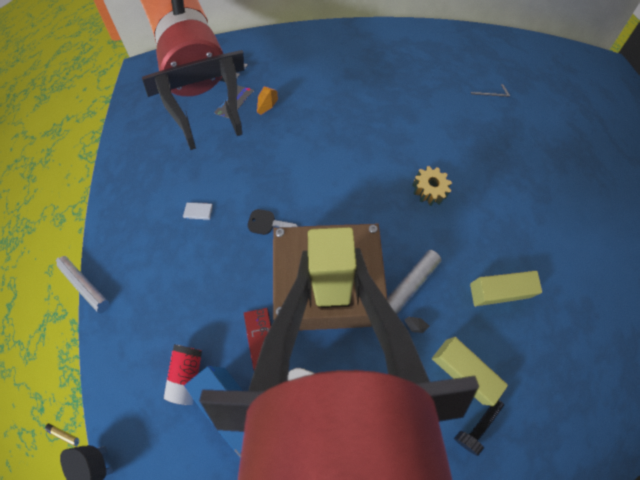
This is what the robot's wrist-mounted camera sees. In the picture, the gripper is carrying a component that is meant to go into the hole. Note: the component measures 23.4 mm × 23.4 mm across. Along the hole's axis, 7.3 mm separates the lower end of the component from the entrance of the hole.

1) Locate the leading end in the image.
(332, 289)
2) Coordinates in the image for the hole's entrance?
(336, 289)
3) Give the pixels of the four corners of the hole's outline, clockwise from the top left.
(318, 273), (352, 272), (355, 305), (319, 307)
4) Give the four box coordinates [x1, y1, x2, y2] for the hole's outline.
[318, 272, 355, 307]
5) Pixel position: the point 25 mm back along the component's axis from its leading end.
(332, 277)
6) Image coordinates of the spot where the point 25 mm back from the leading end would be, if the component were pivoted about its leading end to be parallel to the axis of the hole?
(334, 279)
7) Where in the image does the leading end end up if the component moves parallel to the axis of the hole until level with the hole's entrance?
(332, 291)
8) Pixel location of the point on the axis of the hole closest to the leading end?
(336, 287)
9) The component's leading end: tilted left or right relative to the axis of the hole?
right
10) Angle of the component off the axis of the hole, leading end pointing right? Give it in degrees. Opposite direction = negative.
+3
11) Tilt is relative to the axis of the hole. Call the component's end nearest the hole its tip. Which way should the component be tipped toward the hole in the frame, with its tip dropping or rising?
rising
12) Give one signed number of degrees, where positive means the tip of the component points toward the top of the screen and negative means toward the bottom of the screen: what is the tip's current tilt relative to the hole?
-3
